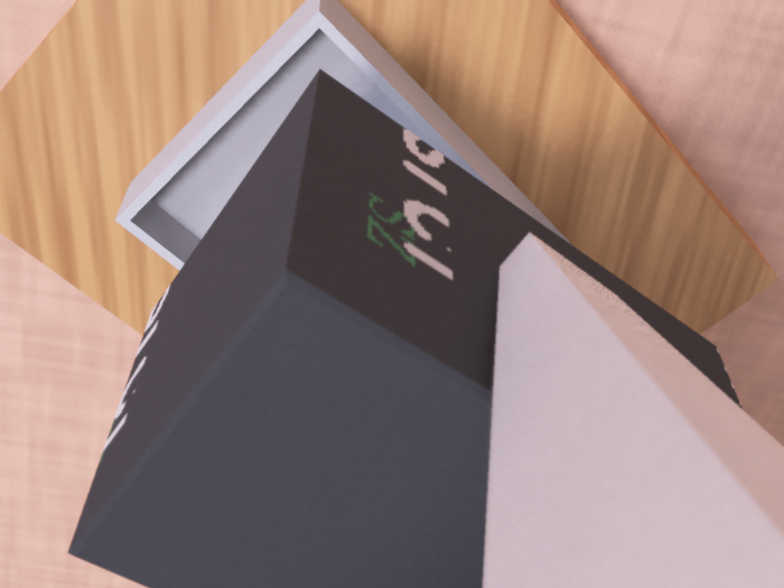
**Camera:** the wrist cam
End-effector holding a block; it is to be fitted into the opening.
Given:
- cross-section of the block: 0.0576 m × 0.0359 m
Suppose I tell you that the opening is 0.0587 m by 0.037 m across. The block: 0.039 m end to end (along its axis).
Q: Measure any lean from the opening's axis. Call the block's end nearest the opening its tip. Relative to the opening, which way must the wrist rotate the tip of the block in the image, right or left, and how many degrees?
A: Left, 2 degrees

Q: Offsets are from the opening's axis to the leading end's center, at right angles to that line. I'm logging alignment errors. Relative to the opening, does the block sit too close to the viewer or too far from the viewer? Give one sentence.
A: It sits too close to the viewer.

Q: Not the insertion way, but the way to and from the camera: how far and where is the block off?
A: 6 mm too close to the camera

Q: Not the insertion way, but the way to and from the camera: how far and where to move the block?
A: 6 mm farther from the camera

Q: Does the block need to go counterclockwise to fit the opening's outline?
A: No

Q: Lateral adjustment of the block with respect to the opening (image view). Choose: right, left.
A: Left

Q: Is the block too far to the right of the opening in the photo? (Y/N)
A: Y
